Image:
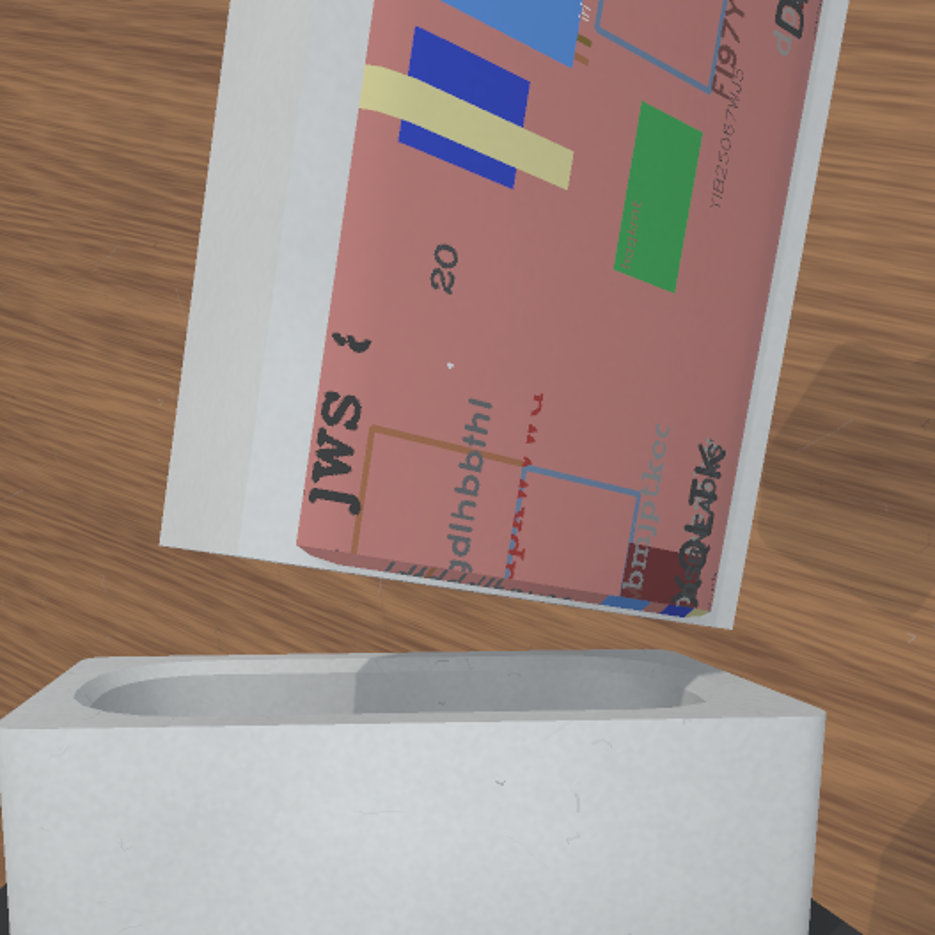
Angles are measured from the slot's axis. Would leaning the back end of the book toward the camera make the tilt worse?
No

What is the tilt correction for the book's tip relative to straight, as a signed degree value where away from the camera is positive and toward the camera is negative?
+5°

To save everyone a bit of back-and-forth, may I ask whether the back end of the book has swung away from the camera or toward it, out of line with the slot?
Away

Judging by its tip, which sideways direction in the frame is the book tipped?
Left

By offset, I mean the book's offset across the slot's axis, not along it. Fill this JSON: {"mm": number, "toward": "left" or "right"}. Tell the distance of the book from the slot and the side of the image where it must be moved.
{"mm": 6.9, "toward": "left"}

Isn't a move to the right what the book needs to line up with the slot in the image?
No
